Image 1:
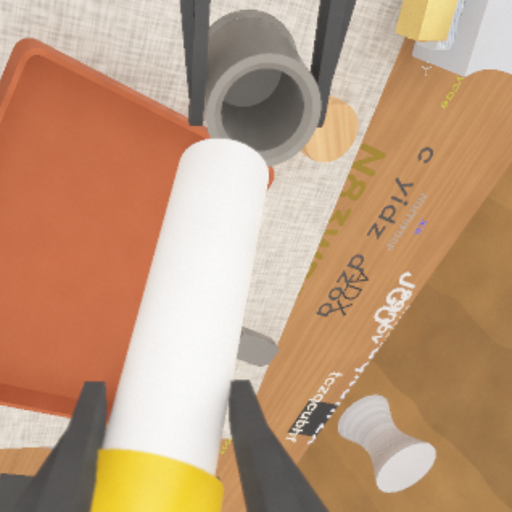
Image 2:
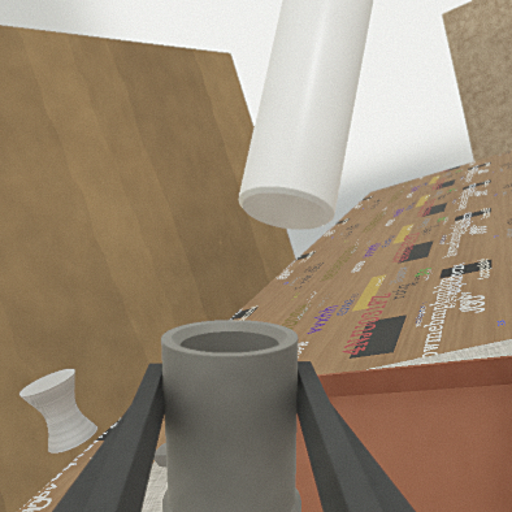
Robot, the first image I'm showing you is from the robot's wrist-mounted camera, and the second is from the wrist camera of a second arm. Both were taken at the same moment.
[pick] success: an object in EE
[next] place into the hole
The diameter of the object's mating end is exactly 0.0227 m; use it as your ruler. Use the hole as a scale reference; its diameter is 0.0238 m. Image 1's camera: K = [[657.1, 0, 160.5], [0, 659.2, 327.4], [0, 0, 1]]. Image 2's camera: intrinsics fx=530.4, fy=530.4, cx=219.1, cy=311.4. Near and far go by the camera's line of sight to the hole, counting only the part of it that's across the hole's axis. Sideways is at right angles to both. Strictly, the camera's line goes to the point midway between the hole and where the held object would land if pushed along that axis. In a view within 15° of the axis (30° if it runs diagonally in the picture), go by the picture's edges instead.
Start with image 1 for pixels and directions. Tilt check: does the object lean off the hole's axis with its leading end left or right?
Right
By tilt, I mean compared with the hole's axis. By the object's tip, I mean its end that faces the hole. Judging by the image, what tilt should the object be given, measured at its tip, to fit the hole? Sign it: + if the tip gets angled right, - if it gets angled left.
-20.5°
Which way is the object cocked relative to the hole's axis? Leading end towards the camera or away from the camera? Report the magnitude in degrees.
17.6 degrees towards
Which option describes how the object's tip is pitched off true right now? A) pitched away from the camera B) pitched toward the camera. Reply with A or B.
B
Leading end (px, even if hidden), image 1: (224, 169)
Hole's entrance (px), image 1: (263, 113)
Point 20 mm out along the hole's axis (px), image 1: (274, 140)
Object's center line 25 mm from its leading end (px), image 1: (206, 248)
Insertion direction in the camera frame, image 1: [-0.02, -0.61, 0.80]
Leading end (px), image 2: (285, 212)
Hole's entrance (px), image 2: (229, 335)
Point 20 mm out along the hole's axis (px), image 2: (228, 252)
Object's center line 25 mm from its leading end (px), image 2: (304, 117)
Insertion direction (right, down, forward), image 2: [0.02, 0.98, 0.22]
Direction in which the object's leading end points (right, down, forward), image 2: [-0.21, 0.96, -0.18]
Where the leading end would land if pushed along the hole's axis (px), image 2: (283, 330)
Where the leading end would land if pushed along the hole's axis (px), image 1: (214, 128)
